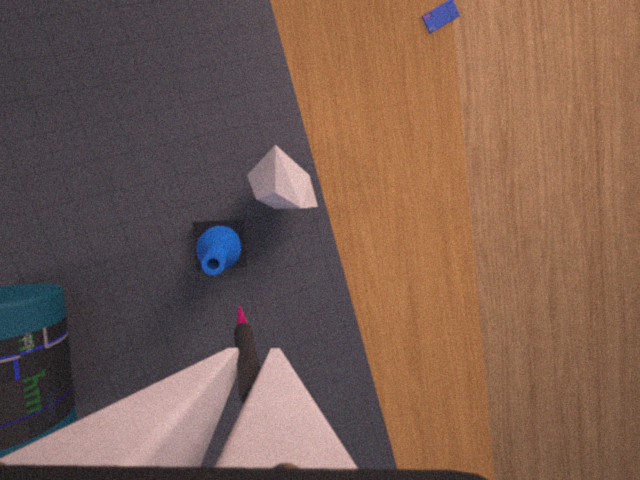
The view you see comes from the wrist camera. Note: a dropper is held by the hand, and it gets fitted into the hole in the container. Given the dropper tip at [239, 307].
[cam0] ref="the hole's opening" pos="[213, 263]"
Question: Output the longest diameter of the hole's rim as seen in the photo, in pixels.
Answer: 12
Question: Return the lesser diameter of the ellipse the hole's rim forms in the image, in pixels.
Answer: 12
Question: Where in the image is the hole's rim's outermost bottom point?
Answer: [213, 269]
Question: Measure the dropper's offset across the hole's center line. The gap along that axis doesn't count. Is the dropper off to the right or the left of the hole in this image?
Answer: The right
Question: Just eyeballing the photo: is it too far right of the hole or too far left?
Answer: It's too far right.
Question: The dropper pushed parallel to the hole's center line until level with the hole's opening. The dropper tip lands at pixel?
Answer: [239, 300]
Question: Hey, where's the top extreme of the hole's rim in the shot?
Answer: [213, 258]
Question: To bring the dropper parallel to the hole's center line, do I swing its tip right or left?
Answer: Right
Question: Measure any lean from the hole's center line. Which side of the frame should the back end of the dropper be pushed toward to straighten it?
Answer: Left
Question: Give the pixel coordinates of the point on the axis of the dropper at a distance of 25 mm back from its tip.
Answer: [242, 328]
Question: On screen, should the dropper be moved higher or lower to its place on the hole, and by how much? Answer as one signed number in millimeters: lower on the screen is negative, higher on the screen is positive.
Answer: +19.7 mm
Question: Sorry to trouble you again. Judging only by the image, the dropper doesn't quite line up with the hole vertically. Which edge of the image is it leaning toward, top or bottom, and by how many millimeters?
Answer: Bottom, 19.7 mm
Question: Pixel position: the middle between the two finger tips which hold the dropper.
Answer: [254, 359]
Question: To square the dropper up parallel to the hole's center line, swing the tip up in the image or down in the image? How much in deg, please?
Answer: 2.3° down
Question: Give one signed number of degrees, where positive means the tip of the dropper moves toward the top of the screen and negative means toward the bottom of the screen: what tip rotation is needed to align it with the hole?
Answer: -2.3
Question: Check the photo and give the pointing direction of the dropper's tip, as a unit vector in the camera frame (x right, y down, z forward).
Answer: [-0.29, -0.14, 0.95]
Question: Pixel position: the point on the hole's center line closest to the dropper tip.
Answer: [211, 267]
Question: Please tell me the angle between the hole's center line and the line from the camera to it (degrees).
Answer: 10.7
